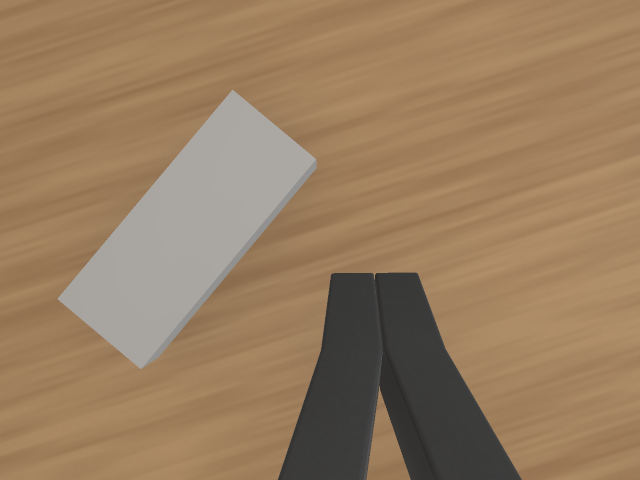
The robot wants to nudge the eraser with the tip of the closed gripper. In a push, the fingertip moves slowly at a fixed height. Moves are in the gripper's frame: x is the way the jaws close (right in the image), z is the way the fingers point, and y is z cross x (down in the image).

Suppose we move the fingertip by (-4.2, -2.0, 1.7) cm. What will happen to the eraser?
It slides, and turns counterclockwise by about 35° (seen from above).

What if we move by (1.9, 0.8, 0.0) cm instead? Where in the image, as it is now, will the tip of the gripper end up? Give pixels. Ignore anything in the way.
(462, 323)

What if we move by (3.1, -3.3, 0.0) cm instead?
(574, 144)
